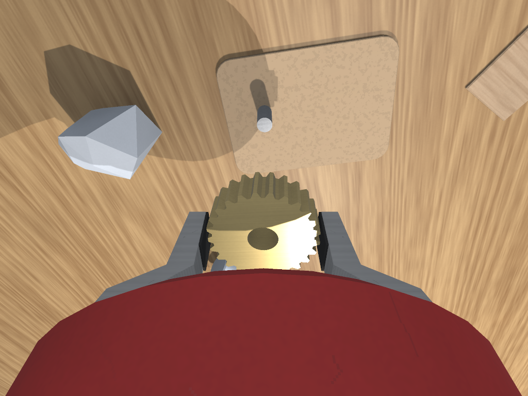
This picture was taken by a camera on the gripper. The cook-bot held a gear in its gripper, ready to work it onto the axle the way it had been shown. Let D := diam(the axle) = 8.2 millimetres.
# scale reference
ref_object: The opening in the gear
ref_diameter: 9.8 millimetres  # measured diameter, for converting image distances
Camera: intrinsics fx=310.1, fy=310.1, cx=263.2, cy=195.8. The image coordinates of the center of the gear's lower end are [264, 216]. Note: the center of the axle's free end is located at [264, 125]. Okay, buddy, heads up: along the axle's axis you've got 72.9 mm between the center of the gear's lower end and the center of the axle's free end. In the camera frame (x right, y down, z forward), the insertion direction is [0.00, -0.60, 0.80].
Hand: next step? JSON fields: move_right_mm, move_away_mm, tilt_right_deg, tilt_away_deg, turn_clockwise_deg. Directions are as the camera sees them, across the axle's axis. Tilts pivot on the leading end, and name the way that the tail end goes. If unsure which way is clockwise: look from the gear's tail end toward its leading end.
{"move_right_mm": 0.3, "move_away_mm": -0.7, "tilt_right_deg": 2, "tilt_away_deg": 1, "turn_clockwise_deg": 0}

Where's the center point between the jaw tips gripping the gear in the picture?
[263, 225]

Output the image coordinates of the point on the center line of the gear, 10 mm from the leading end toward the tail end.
[263, 236]

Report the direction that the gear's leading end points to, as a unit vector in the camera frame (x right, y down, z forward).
[0.04, -0.59, 0.81]

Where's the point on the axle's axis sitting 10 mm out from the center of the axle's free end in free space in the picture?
[264, 133]

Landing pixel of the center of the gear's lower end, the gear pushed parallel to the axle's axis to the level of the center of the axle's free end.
[264, 126]

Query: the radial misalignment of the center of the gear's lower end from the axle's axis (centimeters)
0.1
